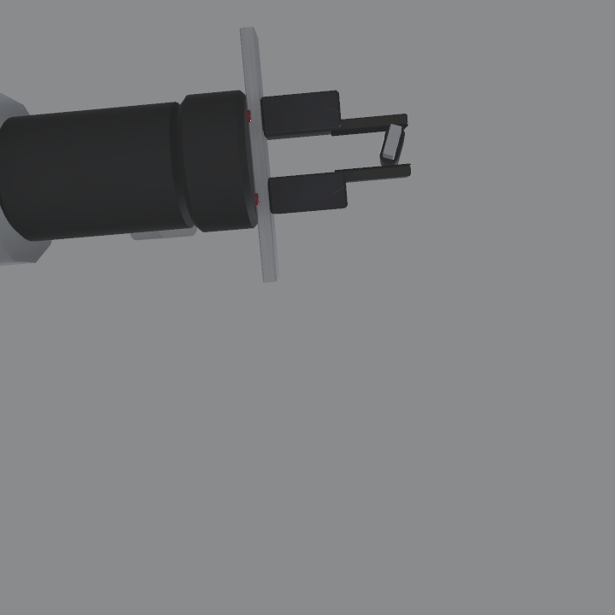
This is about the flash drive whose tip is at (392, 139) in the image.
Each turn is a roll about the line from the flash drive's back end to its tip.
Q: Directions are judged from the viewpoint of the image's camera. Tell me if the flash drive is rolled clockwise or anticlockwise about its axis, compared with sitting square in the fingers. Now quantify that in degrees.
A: clockwise, 19 degrees

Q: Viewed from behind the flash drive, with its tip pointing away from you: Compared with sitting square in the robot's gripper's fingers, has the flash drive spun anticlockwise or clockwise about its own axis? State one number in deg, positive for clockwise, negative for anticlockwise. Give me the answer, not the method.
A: -19

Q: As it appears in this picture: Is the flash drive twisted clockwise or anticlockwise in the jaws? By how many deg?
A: clockwise, 19 degrees

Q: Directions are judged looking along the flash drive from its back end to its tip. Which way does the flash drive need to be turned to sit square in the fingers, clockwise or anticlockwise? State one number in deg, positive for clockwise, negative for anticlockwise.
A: 19
